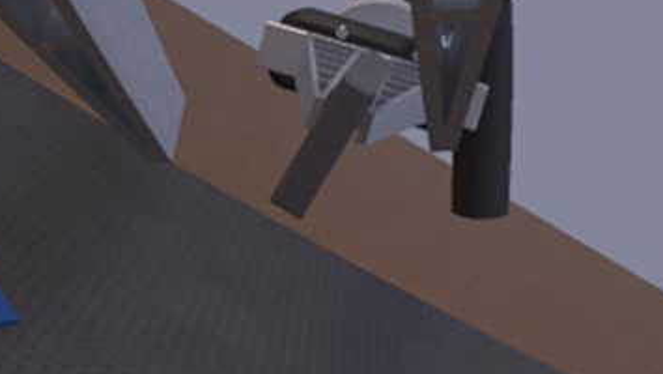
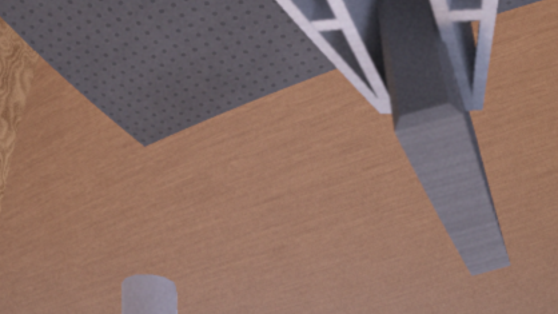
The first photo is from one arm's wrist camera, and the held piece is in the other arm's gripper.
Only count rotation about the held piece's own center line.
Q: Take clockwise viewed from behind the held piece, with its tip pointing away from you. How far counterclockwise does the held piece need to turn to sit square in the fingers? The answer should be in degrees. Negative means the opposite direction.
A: -15
